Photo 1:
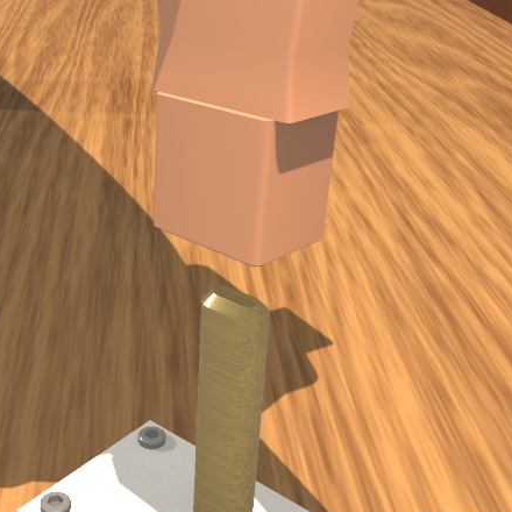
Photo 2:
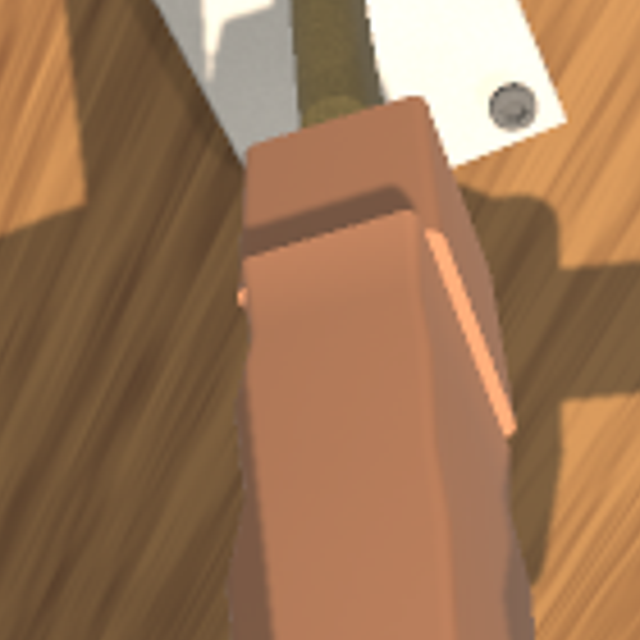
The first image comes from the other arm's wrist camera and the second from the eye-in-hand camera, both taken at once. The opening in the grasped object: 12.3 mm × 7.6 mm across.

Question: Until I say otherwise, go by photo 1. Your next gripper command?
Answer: Tilt the grasped object's tail end 3° toward the viewer, pivoting on its leading end. Turn it 4° anticlockwise, as seen from its tail end. Move the grasped object 0.5 mm to the right and 1.4 mm away from the viewer. Then slide it straight on.
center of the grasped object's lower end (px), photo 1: (236, 232)
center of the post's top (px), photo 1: (236, 296)
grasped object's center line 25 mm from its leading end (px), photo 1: (249, 56)
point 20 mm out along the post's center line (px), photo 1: (243, 172)
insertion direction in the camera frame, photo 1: [0.02, 0.87, 0.49]
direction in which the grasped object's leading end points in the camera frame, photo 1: [0.00, 0.89, 0.45]
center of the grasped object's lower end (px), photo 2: (371, 216)
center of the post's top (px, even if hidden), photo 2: (349, 159)
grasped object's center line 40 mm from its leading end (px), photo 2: (394, 564)
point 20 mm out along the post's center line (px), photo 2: (365, 284)
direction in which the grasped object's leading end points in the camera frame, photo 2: [-0.07, -0.53, 0.84]
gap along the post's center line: 11.3 mm
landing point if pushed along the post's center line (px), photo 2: (362, 150)
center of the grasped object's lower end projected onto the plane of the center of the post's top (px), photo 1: (232, 300)
